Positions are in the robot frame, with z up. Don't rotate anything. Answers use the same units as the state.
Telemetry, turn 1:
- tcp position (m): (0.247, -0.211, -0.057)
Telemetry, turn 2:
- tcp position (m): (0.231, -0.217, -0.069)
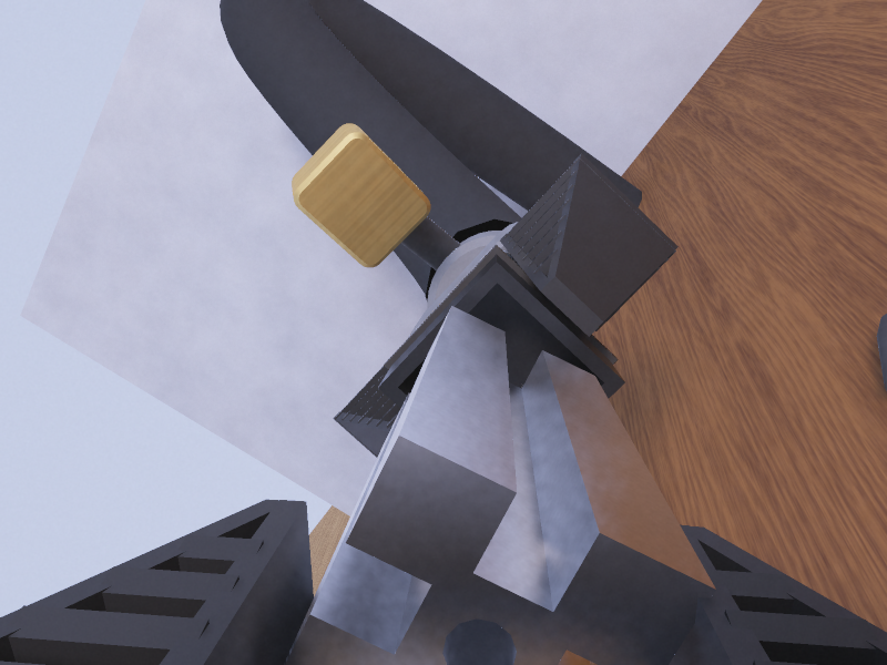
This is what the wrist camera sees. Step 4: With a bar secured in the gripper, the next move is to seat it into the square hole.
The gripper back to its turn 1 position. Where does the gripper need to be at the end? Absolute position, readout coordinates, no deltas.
(0.247, -0.211, -0.057)
